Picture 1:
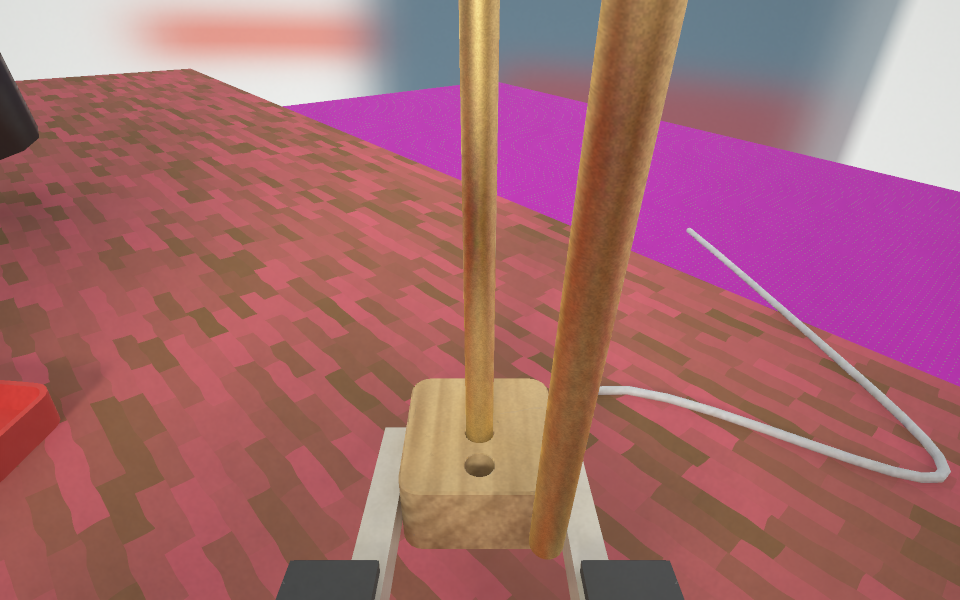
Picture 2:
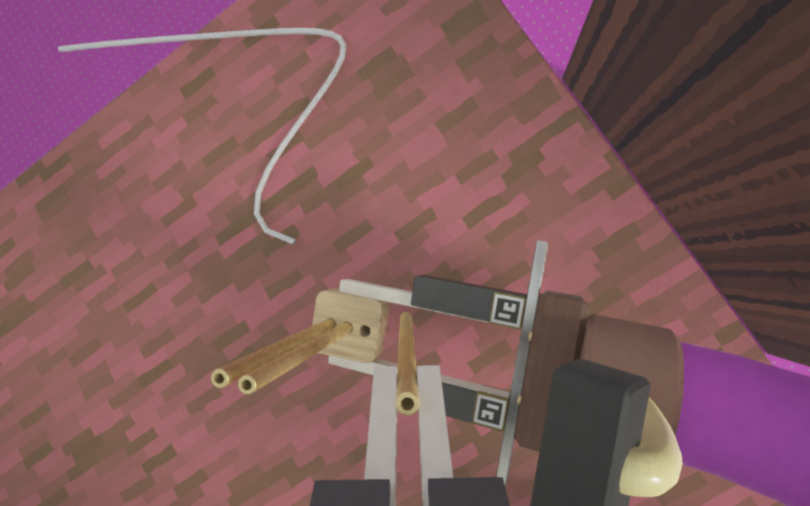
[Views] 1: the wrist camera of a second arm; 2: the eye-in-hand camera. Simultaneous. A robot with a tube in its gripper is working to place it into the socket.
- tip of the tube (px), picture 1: (546, 542)
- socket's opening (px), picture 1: (479, 464)
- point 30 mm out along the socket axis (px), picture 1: (479, 360)
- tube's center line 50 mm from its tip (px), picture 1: (577, 367)
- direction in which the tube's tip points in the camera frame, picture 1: [0.00, 0.75, 0.66]
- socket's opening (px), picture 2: (364, 331)
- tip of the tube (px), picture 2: (406, 318)
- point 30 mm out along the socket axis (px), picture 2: (348, 341)
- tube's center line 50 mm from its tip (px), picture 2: (406, 338)
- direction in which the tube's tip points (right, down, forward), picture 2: [0.00, -0.04, 1.00]
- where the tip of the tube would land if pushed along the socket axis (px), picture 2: (407, 317)
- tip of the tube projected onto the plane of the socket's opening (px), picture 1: (544, 555)

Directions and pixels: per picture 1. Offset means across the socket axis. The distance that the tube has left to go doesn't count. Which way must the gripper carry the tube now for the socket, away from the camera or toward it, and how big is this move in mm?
Away from the camera, 22 mm.

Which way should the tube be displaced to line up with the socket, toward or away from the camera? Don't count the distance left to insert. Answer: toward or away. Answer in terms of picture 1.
away

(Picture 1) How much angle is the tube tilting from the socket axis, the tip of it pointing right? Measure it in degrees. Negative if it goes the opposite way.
-1

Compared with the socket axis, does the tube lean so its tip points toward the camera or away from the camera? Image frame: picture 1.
away

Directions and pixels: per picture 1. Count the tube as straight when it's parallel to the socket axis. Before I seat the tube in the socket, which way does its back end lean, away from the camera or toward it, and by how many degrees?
Toward the camera, by 11 degrees.

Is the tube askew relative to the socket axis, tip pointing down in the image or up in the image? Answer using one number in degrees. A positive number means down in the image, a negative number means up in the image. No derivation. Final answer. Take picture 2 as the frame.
-1

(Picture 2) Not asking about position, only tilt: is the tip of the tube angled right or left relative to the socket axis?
left

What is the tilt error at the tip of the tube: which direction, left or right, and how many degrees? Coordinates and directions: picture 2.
Left, 11°

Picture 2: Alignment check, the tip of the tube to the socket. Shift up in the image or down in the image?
down

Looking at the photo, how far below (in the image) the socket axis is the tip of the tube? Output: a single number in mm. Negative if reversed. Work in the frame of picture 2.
-9
